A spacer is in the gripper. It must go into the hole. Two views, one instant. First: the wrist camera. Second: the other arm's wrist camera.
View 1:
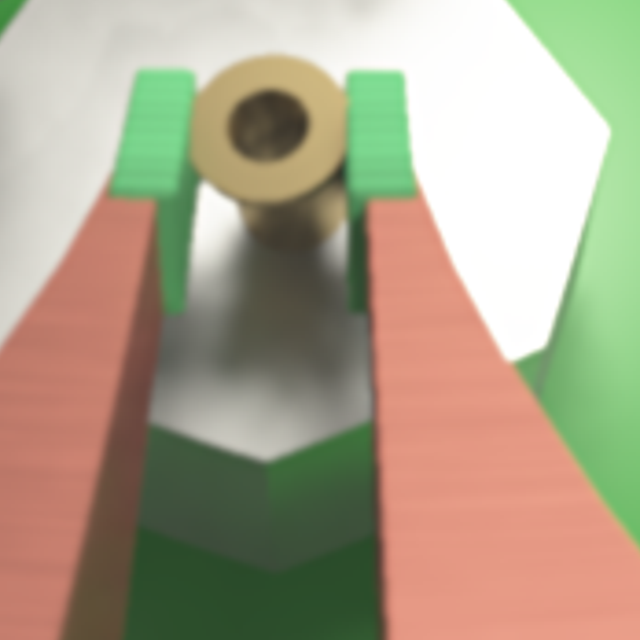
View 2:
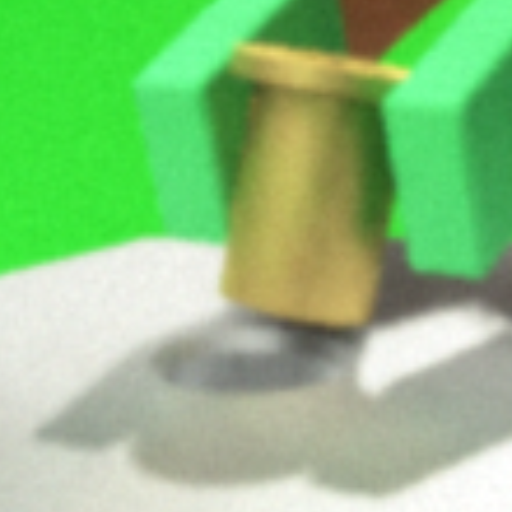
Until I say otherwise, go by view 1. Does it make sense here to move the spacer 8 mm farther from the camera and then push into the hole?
No. Tilt the spacer's top 7° right and 13° farther from the camera, pivoting on its bottom. Then make that move, and guide it straight in.
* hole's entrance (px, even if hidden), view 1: [291, 161]
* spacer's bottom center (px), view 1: [294, 201]
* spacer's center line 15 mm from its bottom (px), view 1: [274, 144]
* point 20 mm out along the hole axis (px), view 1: [287, 44]
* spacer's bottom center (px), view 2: [293, 306]
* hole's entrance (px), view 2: [251, 360]
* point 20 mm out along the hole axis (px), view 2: [243, 107]
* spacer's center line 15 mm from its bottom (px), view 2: [329, 120]
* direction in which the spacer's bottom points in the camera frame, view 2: [-0.16, 0.96, 0.22]
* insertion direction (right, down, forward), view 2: [0.07, 0.94, 0.34]
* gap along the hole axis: 2 mm
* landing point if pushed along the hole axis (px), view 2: [294, 332]
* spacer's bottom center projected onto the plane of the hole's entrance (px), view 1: [294, 213]
